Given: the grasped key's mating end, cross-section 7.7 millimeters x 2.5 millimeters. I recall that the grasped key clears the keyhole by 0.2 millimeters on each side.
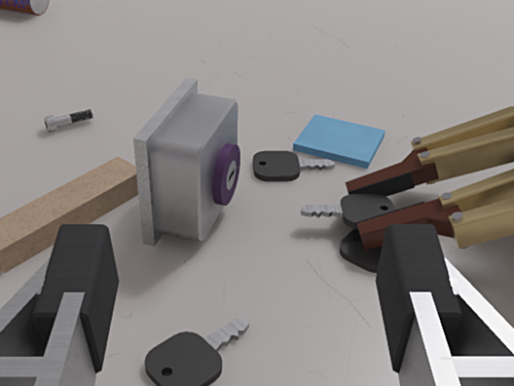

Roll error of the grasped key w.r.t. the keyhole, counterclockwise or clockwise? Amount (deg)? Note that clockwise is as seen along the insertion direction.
Hard to tell from this view: probably between 21.0 deg clockwise and 8.0 deg counterclockwise. A closer look or another angle would help.
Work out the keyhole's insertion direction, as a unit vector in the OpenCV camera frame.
[-0.96, -0.19, 0.23]
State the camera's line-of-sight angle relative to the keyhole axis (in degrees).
75.3
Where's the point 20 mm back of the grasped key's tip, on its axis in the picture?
[343, 211]
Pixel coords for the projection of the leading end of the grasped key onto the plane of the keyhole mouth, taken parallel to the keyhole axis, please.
[232, 197]
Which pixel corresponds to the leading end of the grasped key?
[300, 211]
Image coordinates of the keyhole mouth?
[231, 175]
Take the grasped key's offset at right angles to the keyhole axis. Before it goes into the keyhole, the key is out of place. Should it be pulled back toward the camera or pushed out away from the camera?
Pulled back
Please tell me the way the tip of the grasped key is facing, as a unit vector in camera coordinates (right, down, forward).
[-1.00, 0.01, -0.02]
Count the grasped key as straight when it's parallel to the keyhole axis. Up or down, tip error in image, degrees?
Down 11.5°
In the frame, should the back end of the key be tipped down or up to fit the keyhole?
down
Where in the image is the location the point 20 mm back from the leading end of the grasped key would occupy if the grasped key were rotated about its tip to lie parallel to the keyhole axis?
[343, 220]
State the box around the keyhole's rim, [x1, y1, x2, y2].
[228, 167, 234, 182]
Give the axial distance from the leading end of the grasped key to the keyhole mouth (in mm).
33.5
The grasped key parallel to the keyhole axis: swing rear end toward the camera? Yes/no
Yes
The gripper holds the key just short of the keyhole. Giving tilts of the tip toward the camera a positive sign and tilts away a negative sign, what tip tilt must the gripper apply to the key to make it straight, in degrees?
-14.5°
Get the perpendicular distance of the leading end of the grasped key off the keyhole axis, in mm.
14.1
